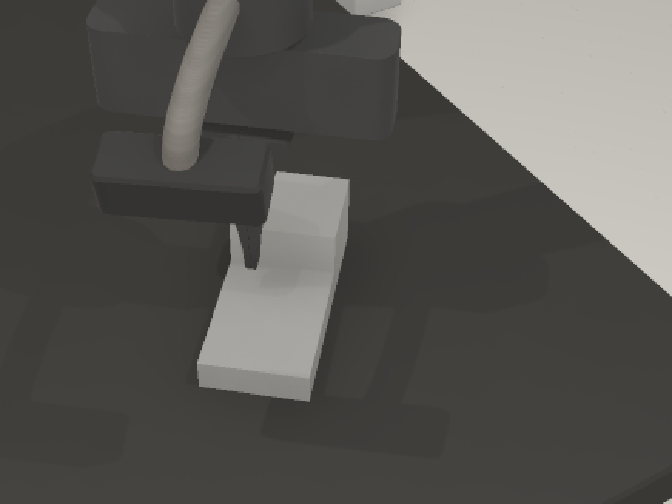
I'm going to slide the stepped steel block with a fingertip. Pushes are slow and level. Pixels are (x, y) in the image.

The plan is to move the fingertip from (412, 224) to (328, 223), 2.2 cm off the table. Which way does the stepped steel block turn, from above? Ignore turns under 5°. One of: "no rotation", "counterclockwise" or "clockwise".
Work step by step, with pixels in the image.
In the image, it goes mostly left.
The center of mass is at (282, 267). Projected to the push's height, it's at (282, 259).
The push's line passes above the center of mass.
Pushing left, above the center of mass, turns it counterclockwise.
Answer: counterclockwise
